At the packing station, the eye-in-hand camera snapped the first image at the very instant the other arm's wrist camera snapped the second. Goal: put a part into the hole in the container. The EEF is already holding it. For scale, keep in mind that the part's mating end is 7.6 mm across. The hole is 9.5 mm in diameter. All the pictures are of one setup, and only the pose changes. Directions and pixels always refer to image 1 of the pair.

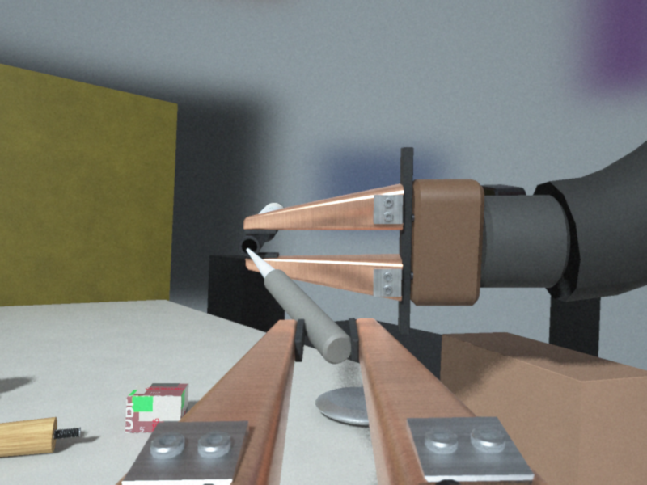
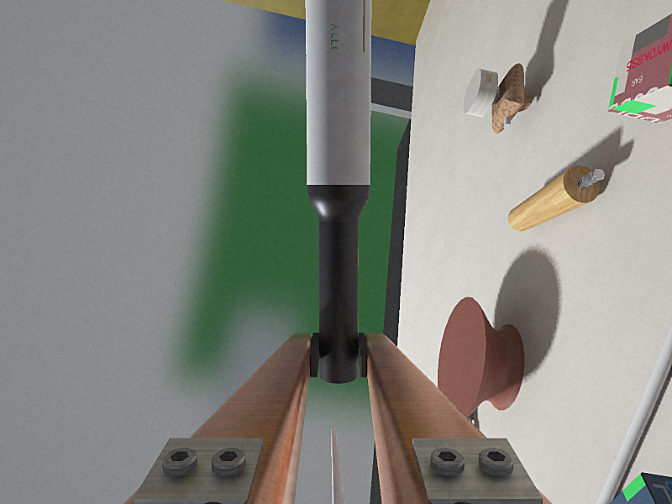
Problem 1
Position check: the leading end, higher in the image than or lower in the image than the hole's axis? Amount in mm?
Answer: 1.8 mm higher

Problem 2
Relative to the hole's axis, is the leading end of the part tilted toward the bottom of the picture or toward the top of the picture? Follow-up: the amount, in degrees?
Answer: 4° up

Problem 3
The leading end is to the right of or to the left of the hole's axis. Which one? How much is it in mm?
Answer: 2.0 mm right

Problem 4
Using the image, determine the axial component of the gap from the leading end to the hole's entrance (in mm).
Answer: 17.6

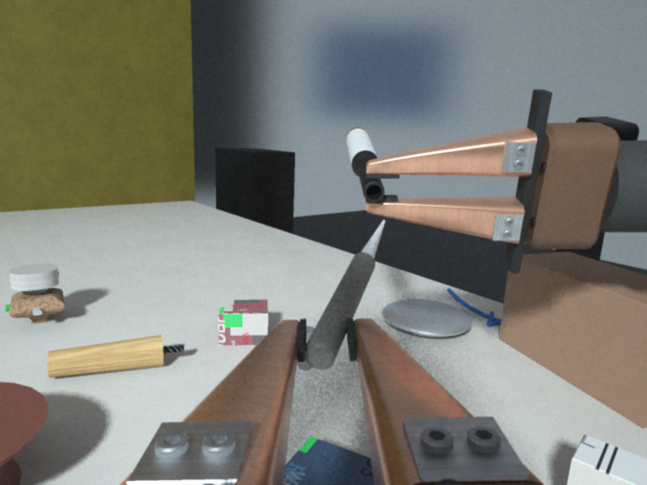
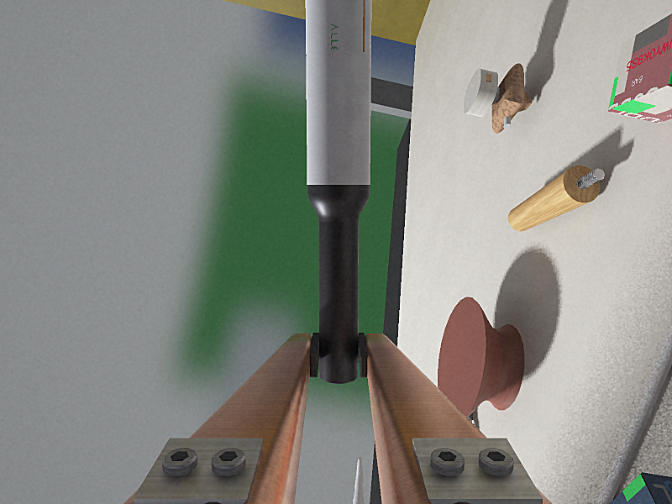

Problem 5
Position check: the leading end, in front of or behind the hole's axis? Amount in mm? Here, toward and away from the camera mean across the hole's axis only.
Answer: 8.0 mm behind

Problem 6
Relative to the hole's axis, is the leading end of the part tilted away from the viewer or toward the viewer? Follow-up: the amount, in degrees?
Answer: 6° away

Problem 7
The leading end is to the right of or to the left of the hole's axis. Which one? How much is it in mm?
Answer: 0.5 mm right

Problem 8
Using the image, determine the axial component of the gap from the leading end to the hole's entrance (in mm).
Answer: 28.2

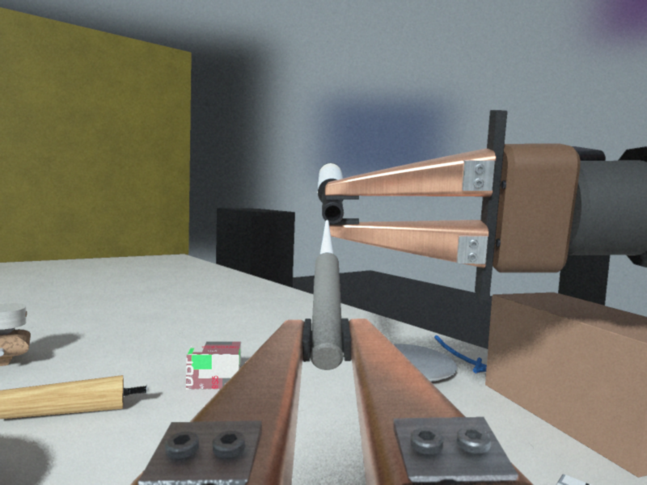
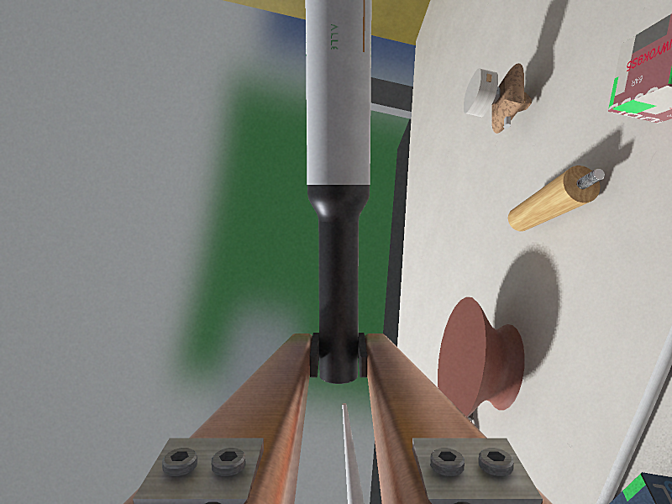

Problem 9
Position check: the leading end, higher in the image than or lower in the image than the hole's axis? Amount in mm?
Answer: 2.1 mm lower

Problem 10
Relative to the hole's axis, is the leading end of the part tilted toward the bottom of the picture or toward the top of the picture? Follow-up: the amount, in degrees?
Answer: 6° up

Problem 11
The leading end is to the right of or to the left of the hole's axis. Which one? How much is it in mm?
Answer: 3.5 mm left

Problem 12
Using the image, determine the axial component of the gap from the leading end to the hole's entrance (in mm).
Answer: 11.5

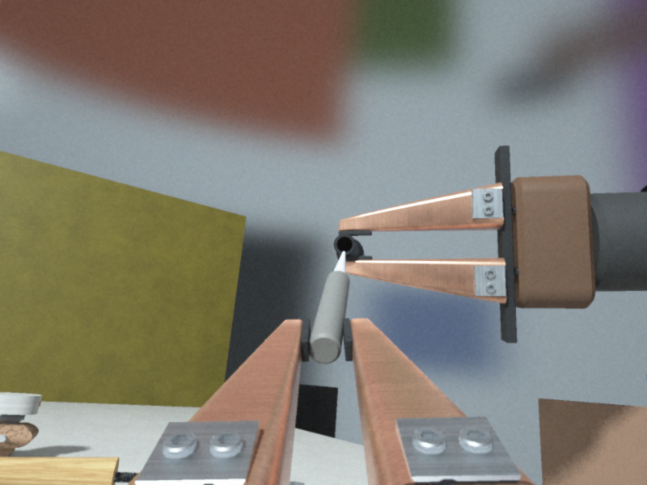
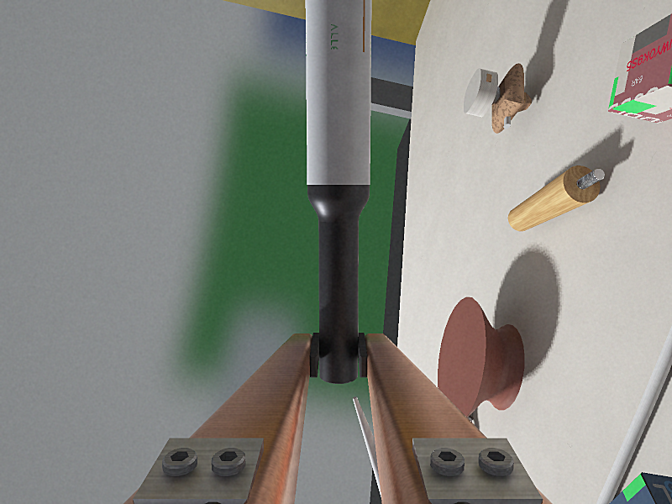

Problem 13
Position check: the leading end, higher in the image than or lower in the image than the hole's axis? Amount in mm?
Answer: 5.5 mm lower

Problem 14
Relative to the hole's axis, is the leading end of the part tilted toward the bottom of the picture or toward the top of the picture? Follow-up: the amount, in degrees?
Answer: 19° up

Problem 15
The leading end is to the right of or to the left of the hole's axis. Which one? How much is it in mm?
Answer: 0.1 mm right

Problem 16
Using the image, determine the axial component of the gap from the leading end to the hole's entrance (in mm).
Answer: 7.5

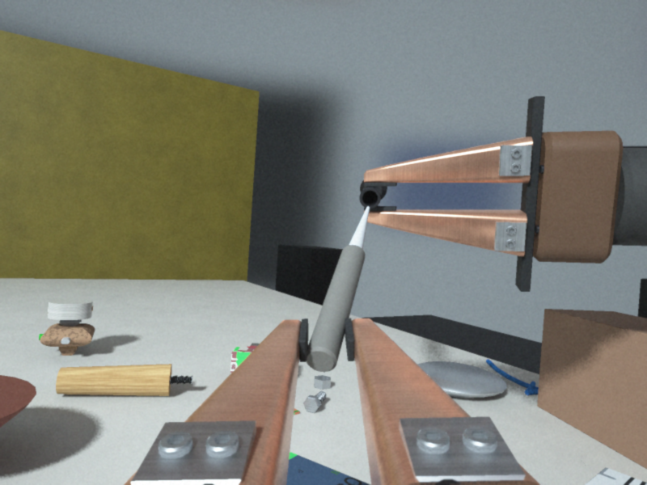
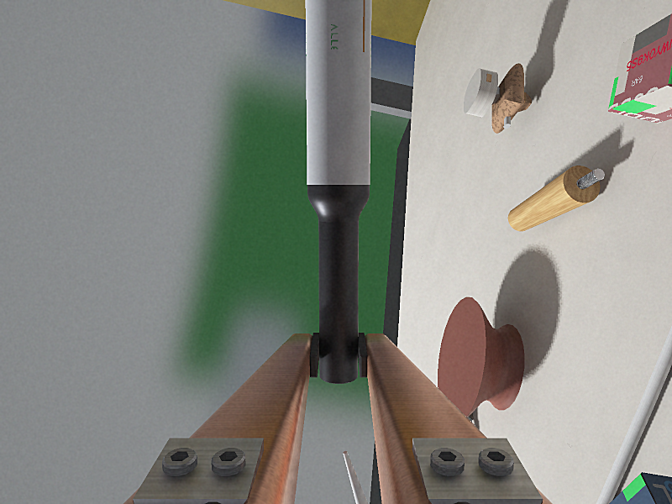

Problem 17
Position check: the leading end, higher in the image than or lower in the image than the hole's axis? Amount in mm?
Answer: 2.2 mm lower

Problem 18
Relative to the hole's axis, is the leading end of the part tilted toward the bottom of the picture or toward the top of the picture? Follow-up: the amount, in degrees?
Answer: 16° up

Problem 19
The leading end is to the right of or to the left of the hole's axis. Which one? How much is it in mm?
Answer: 0.2 mm right

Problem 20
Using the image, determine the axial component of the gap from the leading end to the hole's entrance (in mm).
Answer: 27.6
